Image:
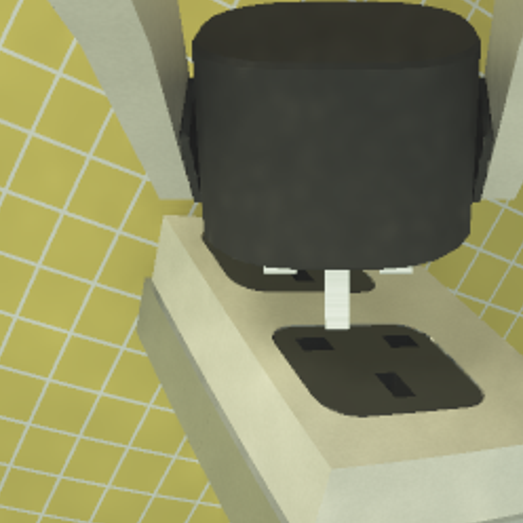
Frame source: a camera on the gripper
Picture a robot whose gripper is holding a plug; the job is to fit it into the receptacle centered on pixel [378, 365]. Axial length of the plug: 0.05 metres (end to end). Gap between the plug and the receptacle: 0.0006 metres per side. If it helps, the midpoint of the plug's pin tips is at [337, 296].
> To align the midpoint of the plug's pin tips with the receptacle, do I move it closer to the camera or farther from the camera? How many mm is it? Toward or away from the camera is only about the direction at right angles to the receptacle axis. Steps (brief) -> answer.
Tip at [337, 296], receptacle at [378, 365]
Gap along the axis ≈ 22.6 mm
Pushed straight in, it lands at [310, 397]
Its miss has a component of 49.5 px closer to the camera
Scale that way ≈ 2.44 px/mm
Offset = 49.5 / 2.44 = 20.3 mm
So: farther, 20.3 mm
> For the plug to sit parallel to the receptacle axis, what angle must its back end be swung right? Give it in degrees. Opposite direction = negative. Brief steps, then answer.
Tip at [337, 296]
50 mm back along its center line: [336, 28]
If it were straight, that would be at [407, 30]
The difference has a component of 66.1 px left
At about 6.09 px/mm, that's 66.1 / 6.09 = 10.9 mm
Its back end leans asin(10.9 / 50) = 13° that way, so its tip points right
So: 13
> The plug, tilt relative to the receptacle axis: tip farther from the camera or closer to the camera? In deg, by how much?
farther, 9 degrees
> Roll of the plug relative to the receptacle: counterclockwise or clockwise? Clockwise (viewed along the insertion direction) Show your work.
Across its tip, its midline runs from [260, 295] to [415, 296]
Matched to the receptacle, that would run from [265, 314] to [405, 279]
So it's rolled about 26° clockwise
So: clockwise
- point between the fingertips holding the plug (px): [337, 173]
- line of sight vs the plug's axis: 58 degrees
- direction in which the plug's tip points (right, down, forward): [0.00, 0.93, 0.37]
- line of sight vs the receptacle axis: 62 degrees
